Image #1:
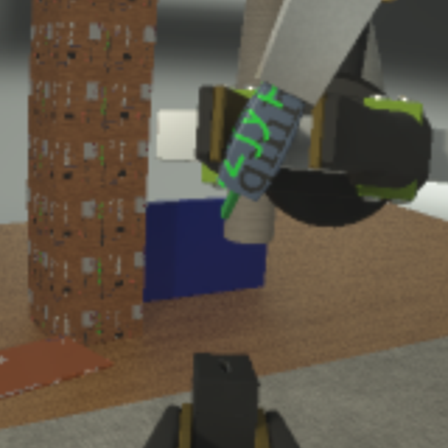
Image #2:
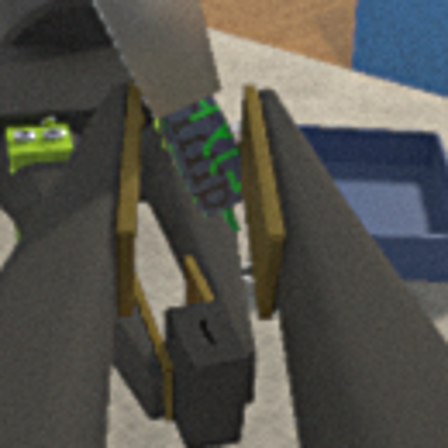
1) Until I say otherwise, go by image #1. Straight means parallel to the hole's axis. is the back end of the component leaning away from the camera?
no
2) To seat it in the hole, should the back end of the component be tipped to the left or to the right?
left
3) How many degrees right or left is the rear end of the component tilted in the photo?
21° right.
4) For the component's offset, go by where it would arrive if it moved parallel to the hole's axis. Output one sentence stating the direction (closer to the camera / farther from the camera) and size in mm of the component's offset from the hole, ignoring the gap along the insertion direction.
The component is 3 mm farther from the camera.
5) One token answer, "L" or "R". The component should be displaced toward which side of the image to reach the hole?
R
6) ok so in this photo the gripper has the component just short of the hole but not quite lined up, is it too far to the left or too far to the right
too far to the left
